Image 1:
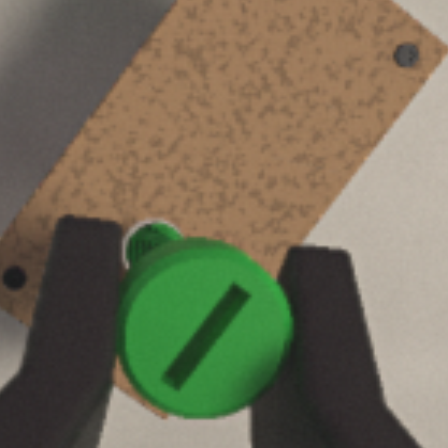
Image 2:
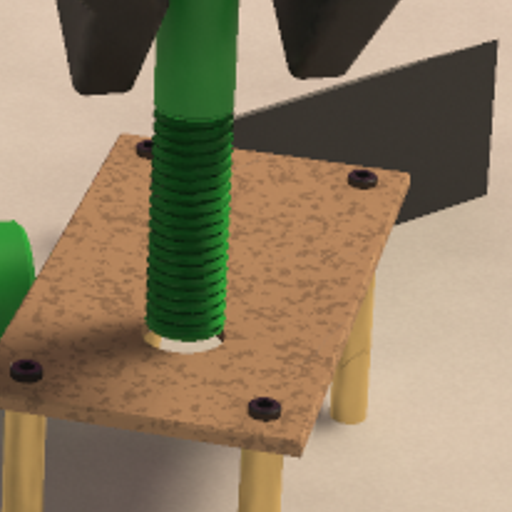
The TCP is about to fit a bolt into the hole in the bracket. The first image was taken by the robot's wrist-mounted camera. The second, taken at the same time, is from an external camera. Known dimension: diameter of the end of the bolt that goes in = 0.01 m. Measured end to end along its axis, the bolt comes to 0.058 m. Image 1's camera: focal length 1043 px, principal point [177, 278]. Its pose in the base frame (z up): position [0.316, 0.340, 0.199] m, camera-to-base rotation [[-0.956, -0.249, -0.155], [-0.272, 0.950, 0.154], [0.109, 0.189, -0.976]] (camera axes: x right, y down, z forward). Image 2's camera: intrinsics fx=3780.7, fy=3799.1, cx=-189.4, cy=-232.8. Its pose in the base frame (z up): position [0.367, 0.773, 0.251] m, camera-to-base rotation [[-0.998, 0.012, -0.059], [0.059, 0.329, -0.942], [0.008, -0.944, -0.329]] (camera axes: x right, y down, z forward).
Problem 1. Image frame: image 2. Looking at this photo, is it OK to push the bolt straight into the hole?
Yes. It's lined up and straight, so slide it straight in.
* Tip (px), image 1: [155, 252]
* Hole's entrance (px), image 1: [154, 250]
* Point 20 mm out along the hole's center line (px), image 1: [166, 273]
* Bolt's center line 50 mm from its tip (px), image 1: [195, 320]
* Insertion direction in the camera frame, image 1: [-0.11, -0.19, 0.98]
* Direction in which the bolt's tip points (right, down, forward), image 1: [-0.11, -0.18, 0.98]
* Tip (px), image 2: [184, 324]
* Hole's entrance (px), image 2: [182, 332]
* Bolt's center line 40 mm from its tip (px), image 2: [197, 19]
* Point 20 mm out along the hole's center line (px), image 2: [189, 183]
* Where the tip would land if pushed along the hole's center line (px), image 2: [184, 332]
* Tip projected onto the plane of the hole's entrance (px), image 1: [155, 251]
